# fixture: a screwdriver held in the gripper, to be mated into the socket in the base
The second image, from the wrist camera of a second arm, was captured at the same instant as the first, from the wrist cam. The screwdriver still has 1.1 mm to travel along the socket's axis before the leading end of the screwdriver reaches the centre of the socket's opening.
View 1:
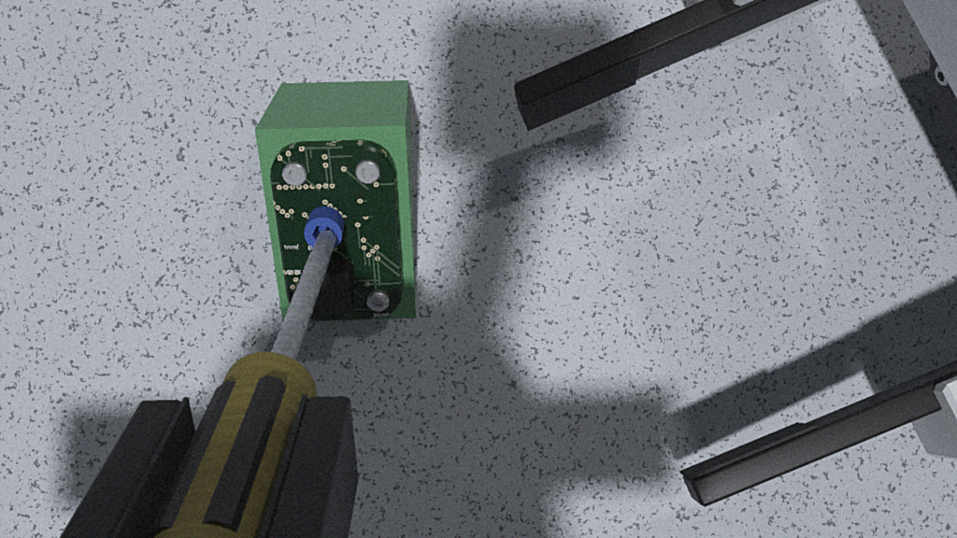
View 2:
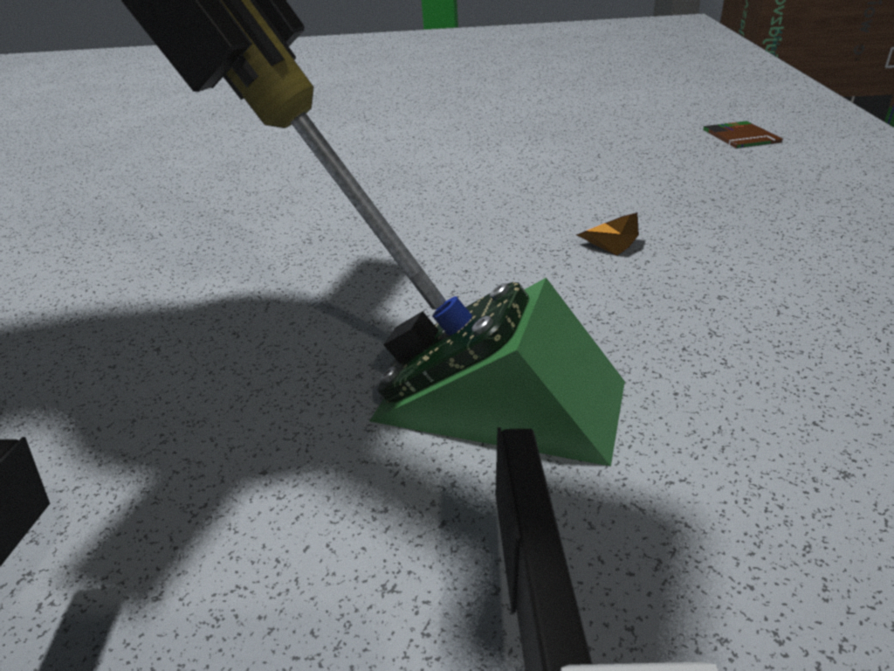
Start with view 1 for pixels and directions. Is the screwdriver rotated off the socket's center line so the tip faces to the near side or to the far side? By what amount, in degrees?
1° to the far side
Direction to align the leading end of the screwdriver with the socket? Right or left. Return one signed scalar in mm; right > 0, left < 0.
-1.0
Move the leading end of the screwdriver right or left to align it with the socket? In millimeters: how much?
1.0 mm left
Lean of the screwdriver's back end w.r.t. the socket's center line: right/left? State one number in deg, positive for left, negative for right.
3
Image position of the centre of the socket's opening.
[323, 234]
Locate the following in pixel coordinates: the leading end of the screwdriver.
[326, 237]
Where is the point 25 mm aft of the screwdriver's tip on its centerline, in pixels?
[306, 293]
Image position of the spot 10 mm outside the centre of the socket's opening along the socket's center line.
[317, 255]
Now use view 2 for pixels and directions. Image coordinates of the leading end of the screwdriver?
[439, 305]
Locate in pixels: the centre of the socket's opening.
[444, 306]
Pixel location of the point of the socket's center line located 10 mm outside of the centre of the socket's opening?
[418, 275]
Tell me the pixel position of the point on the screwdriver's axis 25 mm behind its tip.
[376, 222]
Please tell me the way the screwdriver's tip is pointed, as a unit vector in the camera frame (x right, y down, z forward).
[0.59, 0.77, 0.26]
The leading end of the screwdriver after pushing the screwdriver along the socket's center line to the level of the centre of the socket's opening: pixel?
[442, 309]
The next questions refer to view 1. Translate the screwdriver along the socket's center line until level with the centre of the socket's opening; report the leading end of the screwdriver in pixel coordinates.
[327, 235]
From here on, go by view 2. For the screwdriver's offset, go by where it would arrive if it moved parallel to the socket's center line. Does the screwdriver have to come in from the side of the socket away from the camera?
No
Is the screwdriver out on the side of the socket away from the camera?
No
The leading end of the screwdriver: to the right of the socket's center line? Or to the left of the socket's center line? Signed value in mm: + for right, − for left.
-0.7
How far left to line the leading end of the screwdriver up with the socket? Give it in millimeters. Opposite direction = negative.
-0.7
